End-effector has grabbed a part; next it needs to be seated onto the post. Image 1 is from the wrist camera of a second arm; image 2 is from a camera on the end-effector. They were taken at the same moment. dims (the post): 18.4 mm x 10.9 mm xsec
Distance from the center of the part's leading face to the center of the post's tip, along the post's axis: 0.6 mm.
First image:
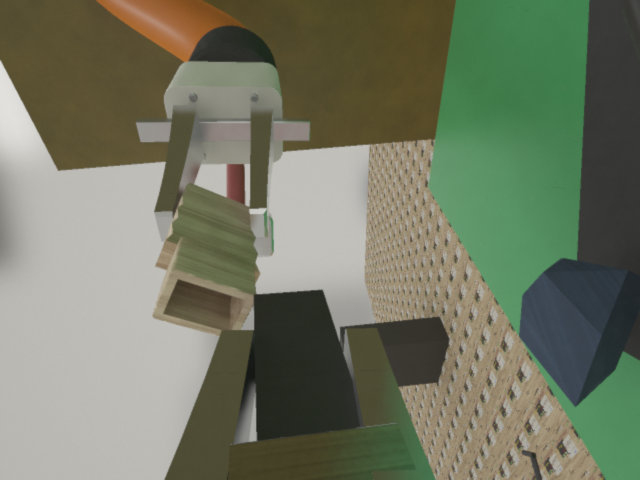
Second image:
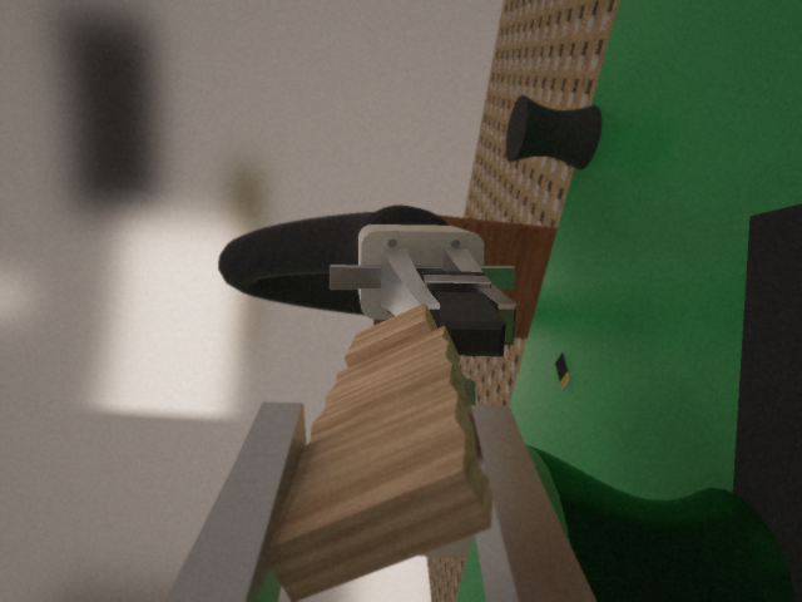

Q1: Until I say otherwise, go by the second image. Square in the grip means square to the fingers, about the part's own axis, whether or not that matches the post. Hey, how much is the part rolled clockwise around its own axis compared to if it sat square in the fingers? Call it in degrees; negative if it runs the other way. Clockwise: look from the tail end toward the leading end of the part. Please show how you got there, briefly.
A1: Across its leading end, its midline runs from [365, 358] to [437, 326]
Square in the fingers, that would run from [361, 340] to [440, 343]
So it's rolled about 27° anticlockwise
Answer: -27
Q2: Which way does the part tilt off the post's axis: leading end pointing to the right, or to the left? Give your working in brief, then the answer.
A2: Leading end at [400, 342]
50 mm back along its center line: [390, 417]
If it were straight, that would be at [399, 418]
The difference has a component of 8.7 px to the left
At about 5.07 px/mm, that's 8.7 / 5.07 = 1.7 mm
Its tail end leans asin(1.7 / 50) = 2° that way, so its leading end points to the right
Answer: Right
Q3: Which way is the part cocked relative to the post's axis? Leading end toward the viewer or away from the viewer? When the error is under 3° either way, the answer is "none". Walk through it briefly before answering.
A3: If it were straight, the part would be seen about 17° from end-on
It's seen about 17° from end-on
Its tail end leans 17 - 17 = 0°
Answer: none
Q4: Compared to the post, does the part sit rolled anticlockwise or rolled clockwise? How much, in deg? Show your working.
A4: Across its leading end, its midline runs from [365, 358] to [437, 326]
Matched to the post, that would run from [361, 340] to [440, 343]
So it's rolled about 27° anticlockwise
Answer: 27° anticlockwise
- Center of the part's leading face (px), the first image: [205, 307]
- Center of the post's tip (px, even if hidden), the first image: [288, 304]
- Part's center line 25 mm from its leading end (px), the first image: [210, 263]
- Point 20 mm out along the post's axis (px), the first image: [282, 269]
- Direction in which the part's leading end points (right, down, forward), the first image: [0.20, 0.41, -0.89]
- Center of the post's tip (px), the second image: [475, 340]
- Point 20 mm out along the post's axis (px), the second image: [486, 363]
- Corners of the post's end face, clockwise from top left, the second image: [451, 328], [500, 330], [498, 352], [450, 351]
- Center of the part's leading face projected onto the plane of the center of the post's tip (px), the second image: [400, 341]
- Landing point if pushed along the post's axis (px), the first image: [205, 308]
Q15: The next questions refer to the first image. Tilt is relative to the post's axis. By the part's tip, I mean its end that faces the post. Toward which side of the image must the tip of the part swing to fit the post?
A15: Left
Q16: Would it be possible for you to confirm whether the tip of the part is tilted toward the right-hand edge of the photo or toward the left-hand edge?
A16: It is tilted toward the right-hand edge.
